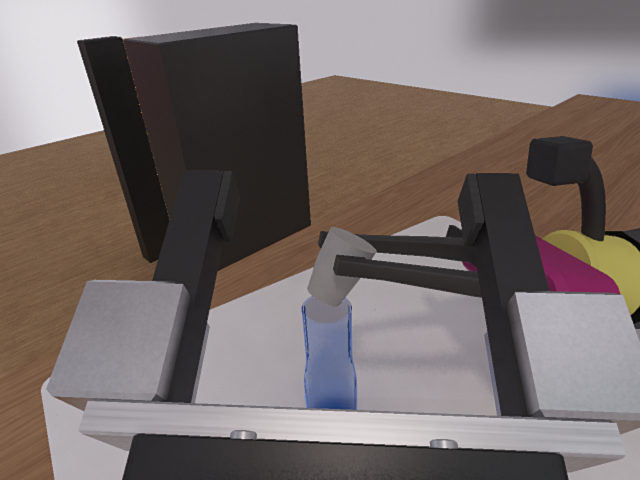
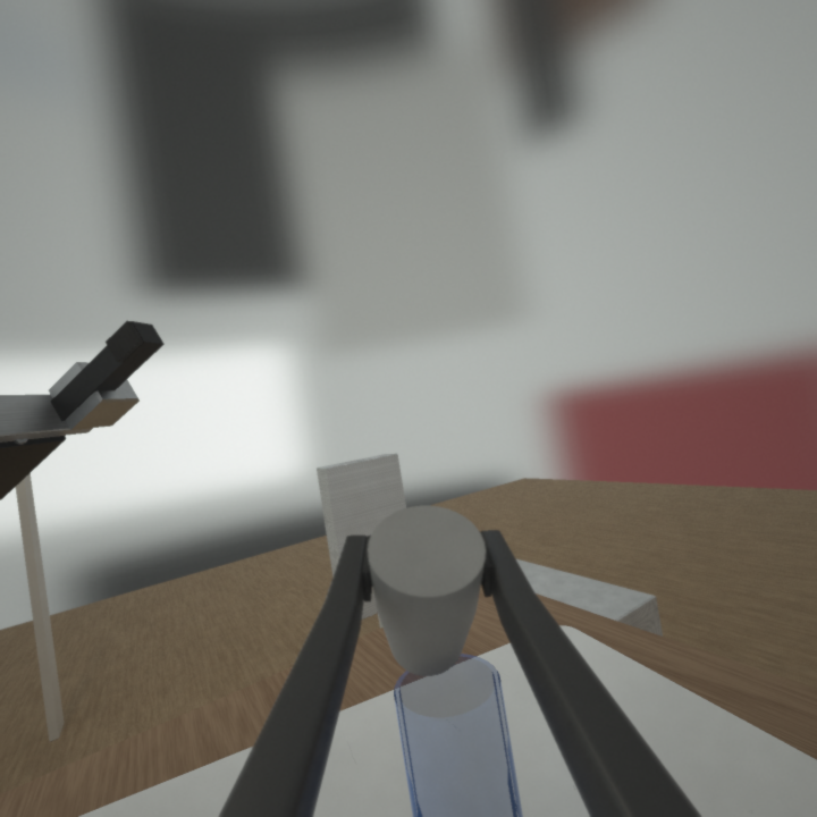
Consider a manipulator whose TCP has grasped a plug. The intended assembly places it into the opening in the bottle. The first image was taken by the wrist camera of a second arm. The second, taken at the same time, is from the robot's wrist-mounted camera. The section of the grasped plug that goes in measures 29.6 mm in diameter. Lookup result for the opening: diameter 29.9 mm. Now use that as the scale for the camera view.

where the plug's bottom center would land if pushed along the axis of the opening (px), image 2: (433, 681)
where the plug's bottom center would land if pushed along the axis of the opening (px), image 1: (324, 312)
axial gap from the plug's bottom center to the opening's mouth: 13.4 mm
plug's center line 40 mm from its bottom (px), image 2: (426, 548)
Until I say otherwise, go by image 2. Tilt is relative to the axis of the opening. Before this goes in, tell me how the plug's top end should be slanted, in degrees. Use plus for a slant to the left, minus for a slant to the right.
+6°
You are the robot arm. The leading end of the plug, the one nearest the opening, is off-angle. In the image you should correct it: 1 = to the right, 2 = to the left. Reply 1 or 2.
1
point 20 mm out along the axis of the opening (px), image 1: (325, 283)
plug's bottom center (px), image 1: (323, 295)
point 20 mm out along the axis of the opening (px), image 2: (436, 618)
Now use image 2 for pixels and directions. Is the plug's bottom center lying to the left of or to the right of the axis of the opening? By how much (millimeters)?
left, 4.1 mm
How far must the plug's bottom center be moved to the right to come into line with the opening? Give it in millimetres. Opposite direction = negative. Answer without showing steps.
+4.1
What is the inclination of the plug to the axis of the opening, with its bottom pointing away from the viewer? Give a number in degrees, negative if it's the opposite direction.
+32
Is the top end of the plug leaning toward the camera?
Yes
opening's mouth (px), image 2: (446, 683)
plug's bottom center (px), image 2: (426, 638)
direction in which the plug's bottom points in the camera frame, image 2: [0.02, 0.87, 0.49]
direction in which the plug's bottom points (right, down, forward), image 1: [-0.44, 0.86, 0.26]
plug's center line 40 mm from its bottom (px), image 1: (352, 241)
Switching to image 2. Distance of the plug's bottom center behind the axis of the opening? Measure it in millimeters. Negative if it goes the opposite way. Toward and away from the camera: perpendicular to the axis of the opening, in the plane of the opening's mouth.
+2.4
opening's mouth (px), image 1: (326, 307)
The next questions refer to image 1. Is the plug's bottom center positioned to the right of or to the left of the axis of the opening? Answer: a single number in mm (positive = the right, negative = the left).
-1.4
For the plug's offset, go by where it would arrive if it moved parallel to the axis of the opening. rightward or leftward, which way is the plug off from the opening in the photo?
leftward
